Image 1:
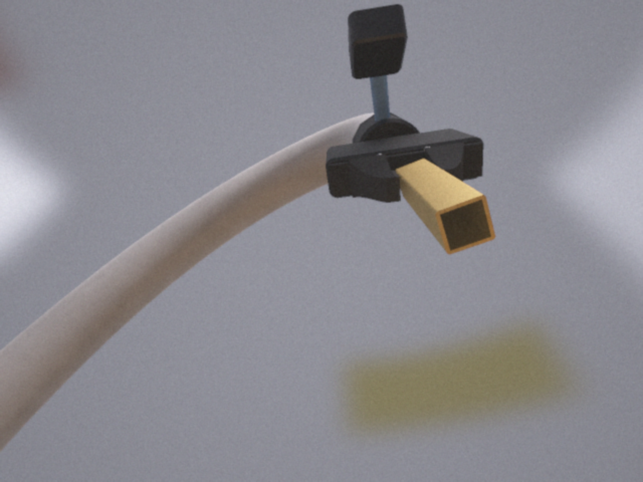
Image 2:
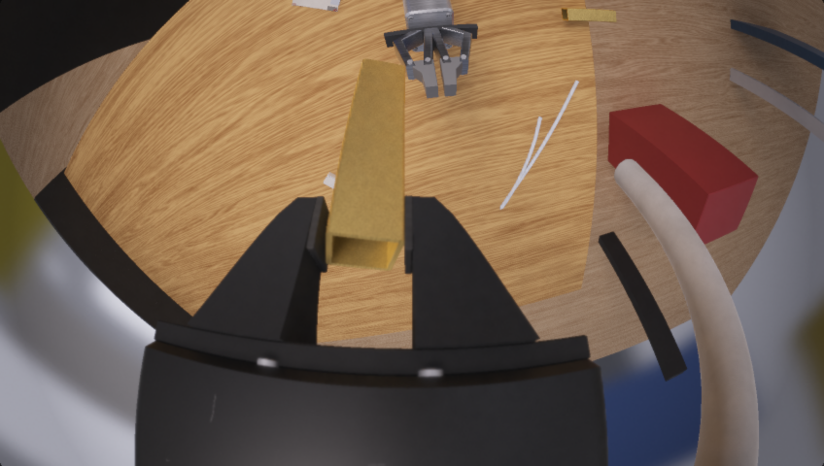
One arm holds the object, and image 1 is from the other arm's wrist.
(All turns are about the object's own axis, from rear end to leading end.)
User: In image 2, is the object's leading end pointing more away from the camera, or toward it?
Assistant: Away
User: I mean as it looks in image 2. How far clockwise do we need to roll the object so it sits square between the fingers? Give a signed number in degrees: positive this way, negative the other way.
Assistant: -14
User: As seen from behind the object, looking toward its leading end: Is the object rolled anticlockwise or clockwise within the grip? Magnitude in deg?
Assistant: Clockwise, 14 degrees
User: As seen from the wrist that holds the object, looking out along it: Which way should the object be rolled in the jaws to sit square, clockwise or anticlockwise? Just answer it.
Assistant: Anticlockwise
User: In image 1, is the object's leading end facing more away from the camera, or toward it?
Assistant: Toward
